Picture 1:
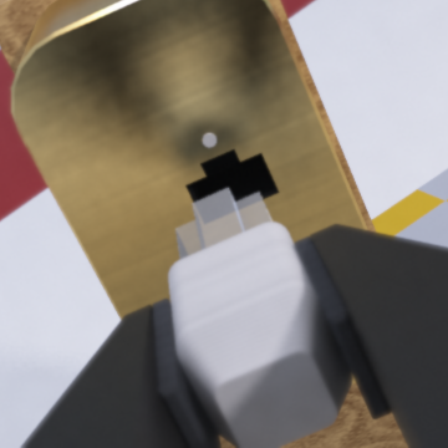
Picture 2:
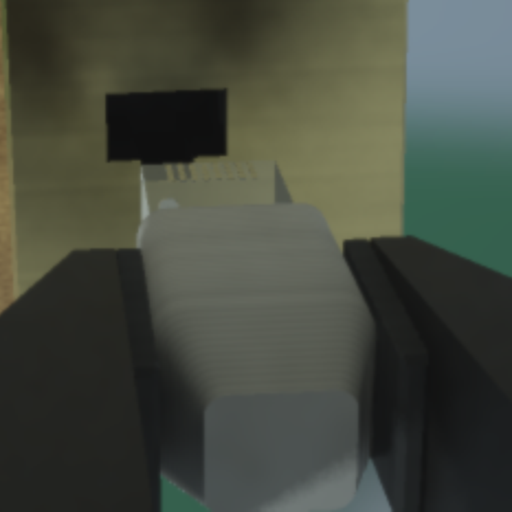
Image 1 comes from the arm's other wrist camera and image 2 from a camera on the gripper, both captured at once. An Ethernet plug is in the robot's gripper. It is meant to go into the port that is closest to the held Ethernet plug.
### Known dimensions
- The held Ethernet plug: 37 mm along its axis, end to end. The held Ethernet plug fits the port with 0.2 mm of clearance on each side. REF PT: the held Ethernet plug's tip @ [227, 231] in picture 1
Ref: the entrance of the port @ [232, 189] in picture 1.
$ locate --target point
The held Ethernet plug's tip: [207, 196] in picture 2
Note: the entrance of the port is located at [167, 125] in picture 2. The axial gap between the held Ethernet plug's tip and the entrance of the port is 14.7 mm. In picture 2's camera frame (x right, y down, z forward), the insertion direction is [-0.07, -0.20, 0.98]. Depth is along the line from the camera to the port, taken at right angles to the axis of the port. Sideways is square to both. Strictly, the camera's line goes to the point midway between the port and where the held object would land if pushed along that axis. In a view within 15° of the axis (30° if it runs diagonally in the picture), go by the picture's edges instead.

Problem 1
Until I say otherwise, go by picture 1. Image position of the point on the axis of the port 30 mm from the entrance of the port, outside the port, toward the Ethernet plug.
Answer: [264, 303]

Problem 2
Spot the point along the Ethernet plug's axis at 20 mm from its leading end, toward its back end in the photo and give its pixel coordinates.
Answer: [249, 309]

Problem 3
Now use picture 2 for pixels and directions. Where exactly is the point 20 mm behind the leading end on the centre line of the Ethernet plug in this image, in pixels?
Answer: [240, 312]

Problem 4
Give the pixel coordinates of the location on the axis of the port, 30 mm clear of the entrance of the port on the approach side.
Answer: [213, 248]

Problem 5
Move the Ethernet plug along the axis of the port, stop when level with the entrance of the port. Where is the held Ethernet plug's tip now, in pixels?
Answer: [185, 142]

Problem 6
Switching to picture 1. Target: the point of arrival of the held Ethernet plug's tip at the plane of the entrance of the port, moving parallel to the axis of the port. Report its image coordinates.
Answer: [215, 183]

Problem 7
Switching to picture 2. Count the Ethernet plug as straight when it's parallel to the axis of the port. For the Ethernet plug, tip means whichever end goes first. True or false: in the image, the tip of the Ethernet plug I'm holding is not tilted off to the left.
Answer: True

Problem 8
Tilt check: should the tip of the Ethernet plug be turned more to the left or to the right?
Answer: left

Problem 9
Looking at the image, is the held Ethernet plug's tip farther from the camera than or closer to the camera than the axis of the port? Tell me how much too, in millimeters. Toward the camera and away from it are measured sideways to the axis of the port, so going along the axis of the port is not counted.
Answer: 2.4 mm farther

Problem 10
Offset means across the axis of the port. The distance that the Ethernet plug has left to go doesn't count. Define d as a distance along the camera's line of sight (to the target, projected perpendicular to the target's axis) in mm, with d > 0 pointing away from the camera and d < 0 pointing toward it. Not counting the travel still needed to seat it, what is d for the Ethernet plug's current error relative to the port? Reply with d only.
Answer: 2.4

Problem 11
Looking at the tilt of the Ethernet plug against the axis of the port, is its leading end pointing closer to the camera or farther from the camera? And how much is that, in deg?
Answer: 2° closer

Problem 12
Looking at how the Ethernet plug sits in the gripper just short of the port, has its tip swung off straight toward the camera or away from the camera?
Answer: Its tip has swung 2° toward the camera.

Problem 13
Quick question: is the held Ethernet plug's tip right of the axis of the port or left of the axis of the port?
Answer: right
